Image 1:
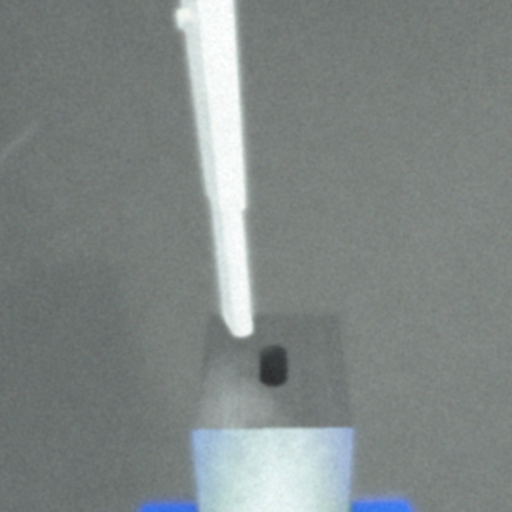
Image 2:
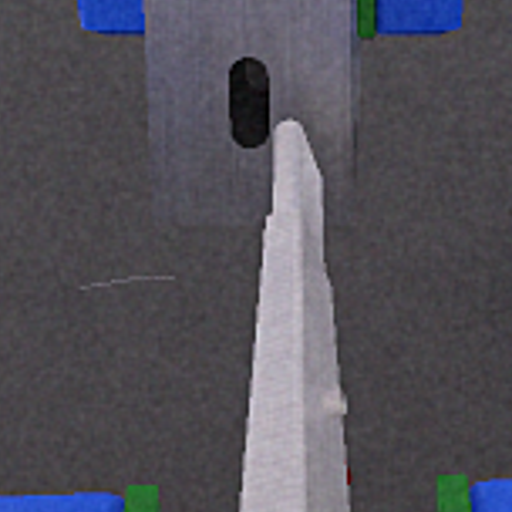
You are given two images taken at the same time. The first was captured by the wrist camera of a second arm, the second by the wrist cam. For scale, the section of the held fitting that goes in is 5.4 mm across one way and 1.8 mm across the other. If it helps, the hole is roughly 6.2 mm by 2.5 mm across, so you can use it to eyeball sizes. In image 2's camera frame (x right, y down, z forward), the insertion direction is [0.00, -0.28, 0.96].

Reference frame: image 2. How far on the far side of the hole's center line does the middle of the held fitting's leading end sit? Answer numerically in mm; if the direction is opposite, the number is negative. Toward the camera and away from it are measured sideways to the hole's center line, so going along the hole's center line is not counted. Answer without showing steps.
2
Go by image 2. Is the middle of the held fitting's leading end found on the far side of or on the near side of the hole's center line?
Far side
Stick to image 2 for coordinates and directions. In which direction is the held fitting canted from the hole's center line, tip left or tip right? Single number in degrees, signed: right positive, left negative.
-5
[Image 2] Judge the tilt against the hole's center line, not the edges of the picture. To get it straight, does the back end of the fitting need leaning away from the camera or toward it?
Toward the camera
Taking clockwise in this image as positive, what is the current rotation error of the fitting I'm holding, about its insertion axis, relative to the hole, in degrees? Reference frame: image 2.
-17°
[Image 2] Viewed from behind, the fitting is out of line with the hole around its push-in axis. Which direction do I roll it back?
Clockwise
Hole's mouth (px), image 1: [273, 365]
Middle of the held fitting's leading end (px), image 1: [237, 323]
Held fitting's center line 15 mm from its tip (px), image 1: [221, 159]
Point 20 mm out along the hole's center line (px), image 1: [270, 152]
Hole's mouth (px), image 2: [249, 103]
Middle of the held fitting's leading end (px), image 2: [298, 155]
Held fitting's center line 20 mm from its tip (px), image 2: [299, 342]
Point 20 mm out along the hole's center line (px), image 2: [218, 232]
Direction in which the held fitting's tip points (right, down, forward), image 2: [-0.06, -0.40, 0.92]
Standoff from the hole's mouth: 3 mm
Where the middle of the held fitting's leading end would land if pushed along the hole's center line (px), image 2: [300, 138]
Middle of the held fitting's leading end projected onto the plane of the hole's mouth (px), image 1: [238, 349]
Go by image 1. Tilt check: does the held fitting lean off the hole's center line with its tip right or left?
Right
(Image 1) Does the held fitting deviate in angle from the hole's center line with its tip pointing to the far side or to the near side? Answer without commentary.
Near side
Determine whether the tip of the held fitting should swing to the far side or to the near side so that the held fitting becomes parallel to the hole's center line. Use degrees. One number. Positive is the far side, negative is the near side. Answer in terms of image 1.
7
